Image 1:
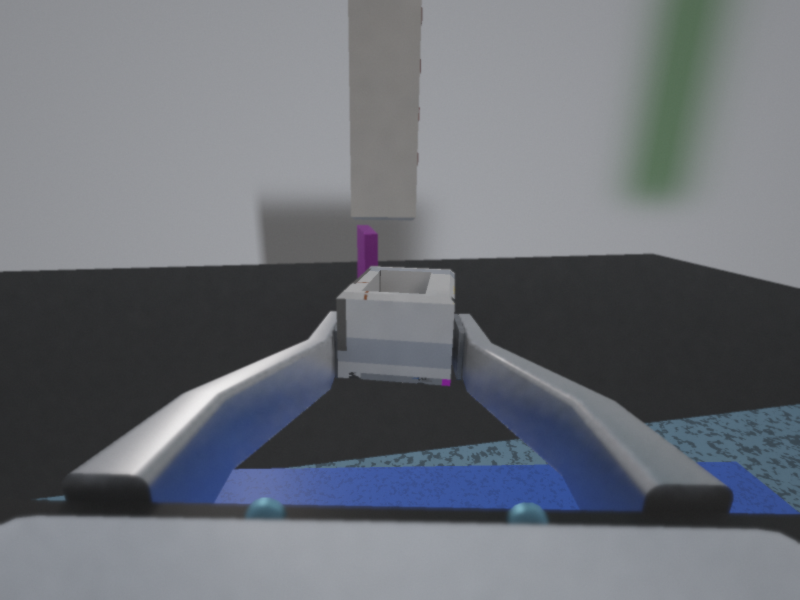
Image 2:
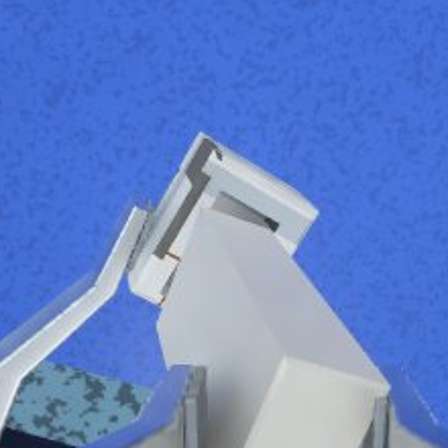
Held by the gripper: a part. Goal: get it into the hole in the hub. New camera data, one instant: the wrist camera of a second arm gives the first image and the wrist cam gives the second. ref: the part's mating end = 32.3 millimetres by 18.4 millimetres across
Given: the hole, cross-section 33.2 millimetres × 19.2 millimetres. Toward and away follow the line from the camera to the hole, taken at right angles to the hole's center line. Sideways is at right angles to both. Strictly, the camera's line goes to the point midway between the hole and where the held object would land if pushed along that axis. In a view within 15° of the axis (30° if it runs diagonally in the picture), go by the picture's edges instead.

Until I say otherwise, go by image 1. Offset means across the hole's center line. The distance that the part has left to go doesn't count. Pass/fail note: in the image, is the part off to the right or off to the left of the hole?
Off to the left
